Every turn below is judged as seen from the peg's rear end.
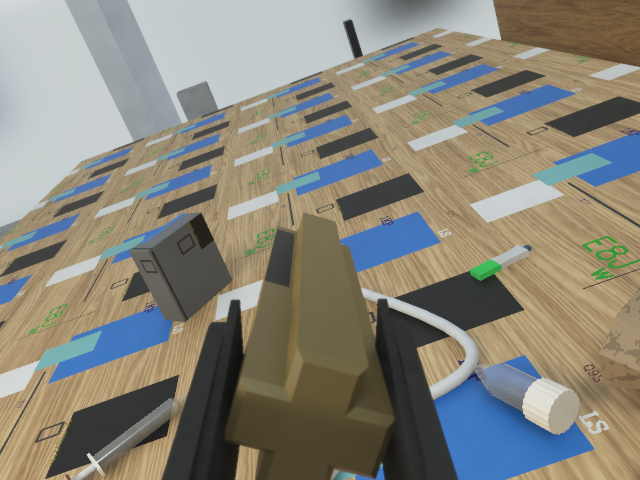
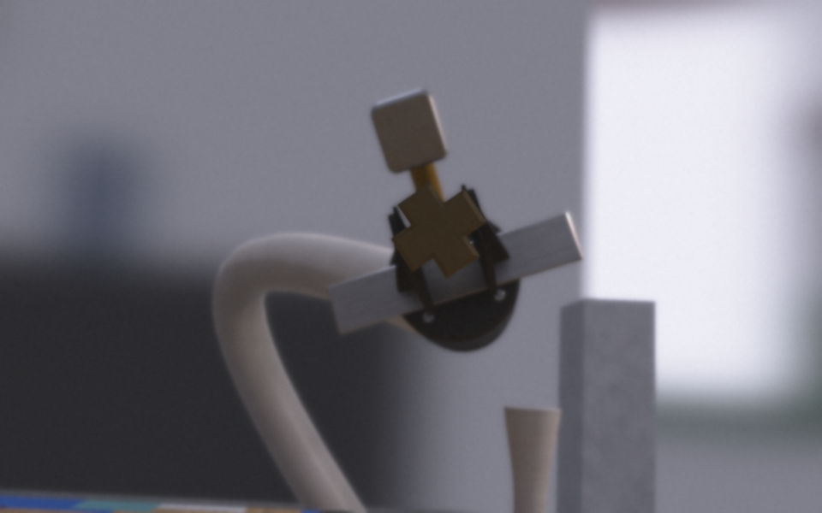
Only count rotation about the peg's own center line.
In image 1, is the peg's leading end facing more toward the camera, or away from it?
Away
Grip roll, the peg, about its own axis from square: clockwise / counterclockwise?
Clockwise
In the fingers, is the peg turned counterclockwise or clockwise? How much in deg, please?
17° clockwise
